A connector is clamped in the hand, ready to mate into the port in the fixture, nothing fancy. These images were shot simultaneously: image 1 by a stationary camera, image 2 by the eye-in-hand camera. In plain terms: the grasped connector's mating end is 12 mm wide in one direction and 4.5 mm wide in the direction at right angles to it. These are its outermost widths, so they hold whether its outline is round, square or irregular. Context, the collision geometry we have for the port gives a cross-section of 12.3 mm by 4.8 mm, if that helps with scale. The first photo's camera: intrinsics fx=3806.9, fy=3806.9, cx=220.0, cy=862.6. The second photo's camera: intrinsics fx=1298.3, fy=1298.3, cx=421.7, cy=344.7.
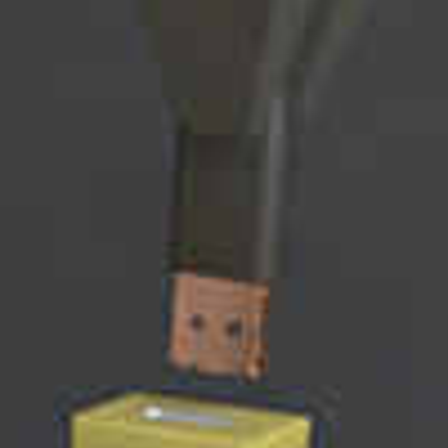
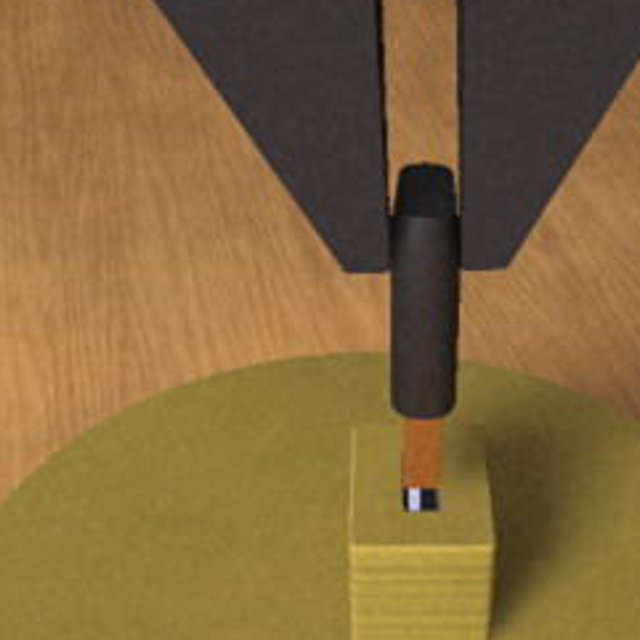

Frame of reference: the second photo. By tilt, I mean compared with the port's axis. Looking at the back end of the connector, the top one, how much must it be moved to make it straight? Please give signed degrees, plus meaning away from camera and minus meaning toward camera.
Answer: +2°
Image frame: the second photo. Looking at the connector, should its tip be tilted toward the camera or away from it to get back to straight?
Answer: toward
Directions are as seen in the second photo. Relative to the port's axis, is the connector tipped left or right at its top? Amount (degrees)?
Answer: 0°
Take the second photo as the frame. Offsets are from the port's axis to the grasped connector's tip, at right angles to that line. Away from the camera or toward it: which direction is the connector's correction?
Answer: Away from the camera.
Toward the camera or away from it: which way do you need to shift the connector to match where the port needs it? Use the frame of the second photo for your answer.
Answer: Away
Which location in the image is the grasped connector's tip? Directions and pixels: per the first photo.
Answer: [219, 367]
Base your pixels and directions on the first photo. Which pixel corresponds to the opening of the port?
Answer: [190, 417]
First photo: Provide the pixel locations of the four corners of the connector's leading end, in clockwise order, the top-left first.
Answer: [170, 362], [186, 357], [269, 372], [254, 377]
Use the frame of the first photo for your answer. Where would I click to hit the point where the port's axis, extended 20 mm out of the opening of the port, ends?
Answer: [196, 262]
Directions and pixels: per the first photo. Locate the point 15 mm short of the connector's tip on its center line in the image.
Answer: [228, 251]
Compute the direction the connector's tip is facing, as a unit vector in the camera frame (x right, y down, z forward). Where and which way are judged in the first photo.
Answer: [-0.07, 0.94, 0.34]
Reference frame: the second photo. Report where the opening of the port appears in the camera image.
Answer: [420, 480]
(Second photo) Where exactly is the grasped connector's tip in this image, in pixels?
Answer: [421, 457]
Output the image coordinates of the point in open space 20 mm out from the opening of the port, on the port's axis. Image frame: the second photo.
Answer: [423, 355]
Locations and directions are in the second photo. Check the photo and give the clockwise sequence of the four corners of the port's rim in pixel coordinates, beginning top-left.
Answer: [401, 451], [437, 451], [440, 511], [403, 511]
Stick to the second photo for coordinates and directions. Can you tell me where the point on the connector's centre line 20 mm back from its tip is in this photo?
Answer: [423, 328]
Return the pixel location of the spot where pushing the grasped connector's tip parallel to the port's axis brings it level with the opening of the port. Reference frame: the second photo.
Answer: [420, 500]
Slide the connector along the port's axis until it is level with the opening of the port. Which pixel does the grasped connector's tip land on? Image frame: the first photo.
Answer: [217, 421]
